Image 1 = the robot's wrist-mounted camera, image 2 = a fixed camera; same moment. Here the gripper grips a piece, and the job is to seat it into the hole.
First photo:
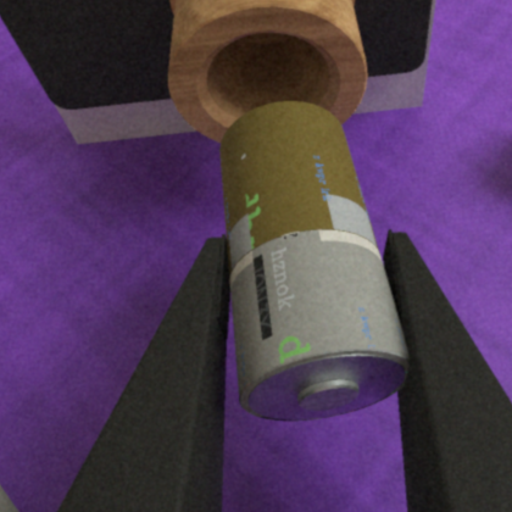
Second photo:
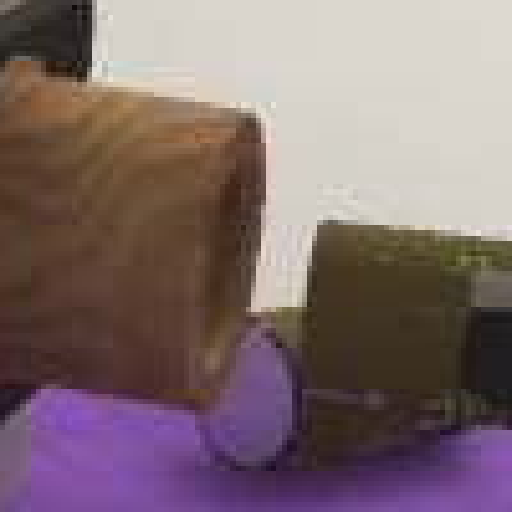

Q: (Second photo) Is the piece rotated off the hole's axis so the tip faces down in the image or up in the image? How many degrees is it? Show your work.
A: Tip at (312, 313)
20 mm back along its center line: (451, 328)
If it were straight, that would be at (449, 338)
The difference has a component of 9.6 px up in the image
At about 7.25 px/mm, that's 9.6 / 7.25 = 1.3 mm
Its tail end leans asin(1.3 / 20) = 4° that way, so its tip points down in the image
Answer: Down, 4°

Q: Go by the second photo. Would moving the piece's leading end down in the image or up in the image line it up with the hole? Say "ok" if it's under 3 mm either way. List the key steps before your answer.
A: Tip at (312, 313), hole at (229, 264)
Gap along the axis ≈ 12.3 mm
Pushed straight in, it lands at (228, 298)
Its miss has a component of 33.7 px down in the image
Scale that way ≈ 7.24 px/mm
Offset = 33.7 / 7.24 = 4.7 mm
Answer: Up

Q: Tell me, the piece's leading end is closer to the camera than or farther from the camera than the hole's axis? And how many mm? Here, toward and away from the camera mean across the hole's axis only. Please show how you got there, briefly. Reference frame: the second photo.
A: The second photo: tip at (312, 313), hole at (229, 264)
The first photo: tip at (282, 147), hole at (269, 88)
Let g be the gap along the axis, d the offset away from the second photo's camera, and s the offset downward in the second photo
s ≈ 4.7 mm
In the second photo it looks 12.6 mm out along the axis: 0.98 g + 0.2 d = 12.6
In the first photo it looks 2.0 mm across the axis (right is positive): 0.98 d - 0.18 s = 2.0
Solving: g = 12.3 mm, d = 2.9 mm
Answer: Farther, 2.9 mm

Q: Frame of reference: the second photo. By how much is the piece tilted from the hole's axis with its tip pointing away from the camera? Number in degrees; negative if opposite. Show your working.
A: If it were straight, the piece would be seen about 80° from end-on
It's seen about 84° from end-on
Its tail end leans 84 - 80 = 4° farther from the camera, so its tip points closer to the camera
Answer: -4

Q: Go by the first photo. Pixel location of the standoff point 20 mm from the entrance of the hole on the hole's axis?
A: (274, 161)

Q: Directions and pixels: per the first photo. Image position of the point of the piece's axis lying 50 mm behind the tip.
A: (327, 390)

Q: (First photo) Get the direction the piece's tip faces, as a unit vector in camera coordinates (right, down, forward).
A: [-0.16, -0.73, 0.67]

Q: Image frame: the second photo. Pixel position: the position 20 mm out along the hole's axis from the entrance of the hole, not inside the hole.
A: (367, 289)

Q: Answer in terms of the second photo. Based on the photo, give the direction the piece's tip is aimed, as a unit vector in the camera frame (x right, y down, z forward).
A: [-0.99, -0.12, 0.07]

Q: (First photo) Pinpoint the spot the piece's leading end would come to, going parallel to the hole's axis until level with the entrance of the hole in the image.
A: (279, 105)
